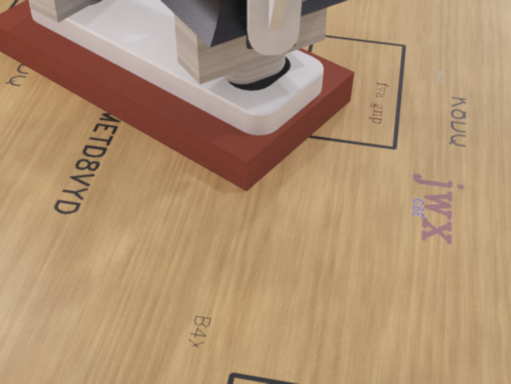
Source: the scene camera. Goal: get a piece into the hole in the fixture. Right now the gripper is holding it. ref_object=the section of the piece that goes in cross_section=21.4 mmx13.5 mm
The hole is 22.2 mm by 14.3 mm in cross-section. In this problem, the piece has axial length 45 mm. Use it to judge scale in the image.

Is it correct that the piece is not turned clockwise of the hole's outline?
No

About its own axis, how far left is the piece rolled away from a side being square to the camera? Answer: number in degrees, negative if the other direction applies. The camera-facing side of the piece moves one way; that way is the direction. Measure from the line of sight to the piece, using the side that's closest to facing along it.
-32

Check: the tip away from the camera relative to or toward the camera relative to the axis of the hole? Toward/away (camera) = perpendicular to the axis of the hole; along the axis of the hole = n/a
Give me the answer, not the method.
Toward

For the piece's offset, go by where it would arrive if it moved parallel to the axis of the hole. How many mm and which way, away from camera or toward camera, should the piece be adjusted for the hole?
2.9 mm away from the camera.
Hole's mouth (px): (258, 69)
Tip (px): (252, 68)
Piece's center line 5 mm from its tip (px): (252, 54)
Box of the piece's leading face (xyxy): [222, 53, 283, 84]
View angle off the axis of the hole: 54°
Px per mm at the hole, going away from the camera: 1.9
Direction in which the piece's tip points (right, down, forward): [0.00, 0.73, 0.69]
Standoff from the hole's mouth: 2.7 mm
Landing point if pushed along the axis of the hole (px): (252, 75)
